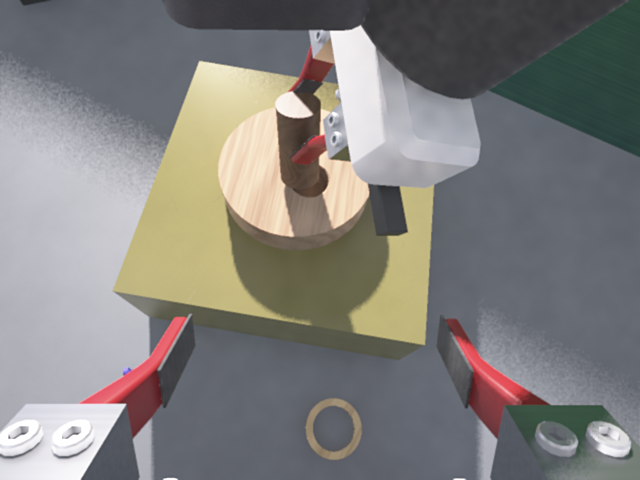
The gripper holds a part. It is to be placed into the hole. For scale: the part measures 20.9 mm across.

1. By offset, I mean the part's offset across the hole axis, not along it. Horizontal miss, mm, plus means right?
-5.5 mm
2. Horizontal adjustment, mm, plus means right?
5.5 mm
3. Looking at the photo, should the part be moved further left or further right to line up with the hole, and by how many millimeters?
Further right, 5.5 mm
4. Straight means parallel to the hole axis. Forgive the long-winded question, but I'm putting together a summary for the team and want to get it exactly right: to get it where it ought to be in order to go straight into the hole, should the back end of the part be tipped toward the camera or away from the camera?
Toward
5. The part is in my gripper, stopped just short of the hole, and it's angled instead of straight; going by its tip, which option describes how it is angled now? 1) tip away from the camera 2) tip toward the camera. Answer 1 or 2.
2
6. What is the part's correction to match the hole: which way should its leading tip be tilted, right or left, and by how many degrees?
Left, 2 degrees
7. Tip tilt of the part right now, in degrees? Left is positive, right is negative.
-2°
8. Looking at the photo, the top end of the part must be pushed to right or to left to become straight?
right
